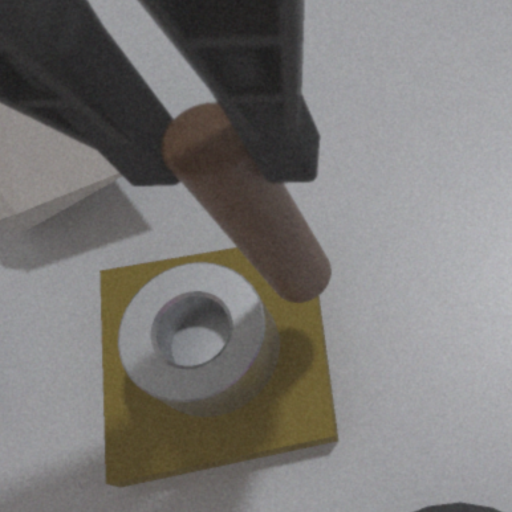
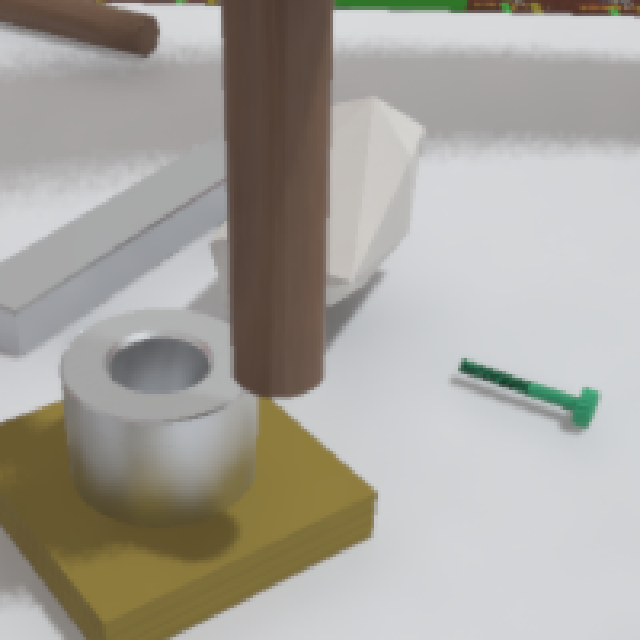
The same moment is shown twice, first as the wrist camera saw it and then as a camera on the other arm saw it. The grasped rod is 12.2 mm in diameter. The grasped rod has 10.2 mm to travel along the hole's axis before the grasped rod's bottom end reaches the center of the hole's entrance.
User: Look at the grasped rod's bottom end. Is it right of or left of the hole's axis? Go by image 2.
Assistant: right

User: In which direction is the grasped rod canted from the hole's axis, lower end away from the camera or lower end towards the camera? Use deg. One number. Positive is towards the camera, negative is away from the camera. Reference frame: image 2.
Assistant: 5

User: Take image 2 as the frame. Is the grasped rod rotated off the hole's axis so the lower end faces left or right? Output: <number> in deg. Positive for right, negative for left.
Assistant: 1

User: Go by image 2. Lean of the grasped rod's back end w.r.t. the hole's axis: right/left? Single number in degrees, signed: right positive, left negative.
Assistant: -1

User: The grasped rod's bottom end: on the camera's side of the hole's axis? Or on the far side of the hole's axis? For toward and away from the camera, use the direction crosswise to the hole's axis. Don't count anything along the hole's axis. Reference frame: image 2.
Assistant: camera's side

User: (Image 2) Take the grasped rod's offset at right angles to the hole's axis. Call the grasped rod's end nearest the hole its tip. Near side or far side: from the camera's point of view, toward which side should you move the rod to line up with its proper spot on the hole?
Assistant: Far side
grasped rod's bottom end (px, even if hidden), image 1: (301, 274)
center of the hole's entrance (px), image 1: (191, 329)
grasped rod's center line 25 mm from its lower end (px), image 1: (270, 230)
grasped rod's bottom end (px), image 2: (278, 376)
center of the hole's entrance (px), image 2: (159, 360)
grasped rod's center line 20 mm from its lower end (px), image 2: (278, 235)
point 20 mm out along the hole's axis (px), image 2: (153, 241)
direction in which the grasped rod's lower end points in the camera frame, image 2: [0.00, 0.82, 0.57]
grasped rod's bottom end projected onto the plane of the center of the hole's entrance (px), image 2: (276, 436)
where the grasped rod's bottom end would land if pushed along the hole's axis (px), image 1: (308, 289)

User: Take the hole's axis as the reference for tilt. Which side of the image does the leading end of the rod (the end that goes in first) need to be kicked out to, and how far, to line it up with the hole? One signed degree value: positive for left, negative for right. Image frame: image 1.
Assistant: 5°

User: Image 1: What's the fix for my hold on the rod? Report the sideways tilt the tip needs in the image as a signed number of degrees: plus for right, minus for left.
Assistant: -5°
